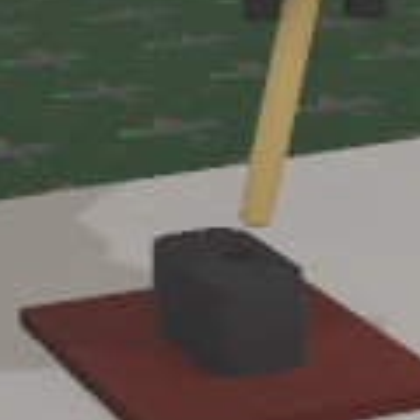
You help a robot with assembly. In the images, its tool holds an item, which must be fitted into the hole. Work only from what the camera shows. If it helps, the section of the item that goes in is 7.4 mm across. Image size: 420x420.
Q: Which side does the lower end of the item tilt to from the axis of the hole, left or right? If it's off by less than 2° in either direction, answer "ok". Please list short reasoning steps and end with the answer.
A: Lower end at [253, 223]
50 mm back along its center line: [300, 6]
If it were straight, that would be at [249, 0]
The difference has a component of 50.3 px right
At about 4.69 px/mm, that's 50.3 / 4.69 = 10.7 mm
Its back end leans asin(10.7 / 50) = 12° that way, so its lower end points left
=> left
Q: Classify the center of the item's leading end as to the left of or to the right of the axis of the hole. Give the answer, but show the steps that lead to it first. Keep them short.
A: Lower end at [253, 223], hole at [236, 256]
Gap along the axis ≈ 5.5 mm
Pushed straight in, it lands at [254, 247]
Its miss has a component of 18.1 px right
Scale that way ≈ 4.54 px/mm
Offset = 18.1 / 4.54 = 4.0 mm
=> right
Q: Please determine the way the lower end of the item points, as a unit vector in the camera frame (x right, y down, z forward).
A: [-0.18, 0.92, 0.34]
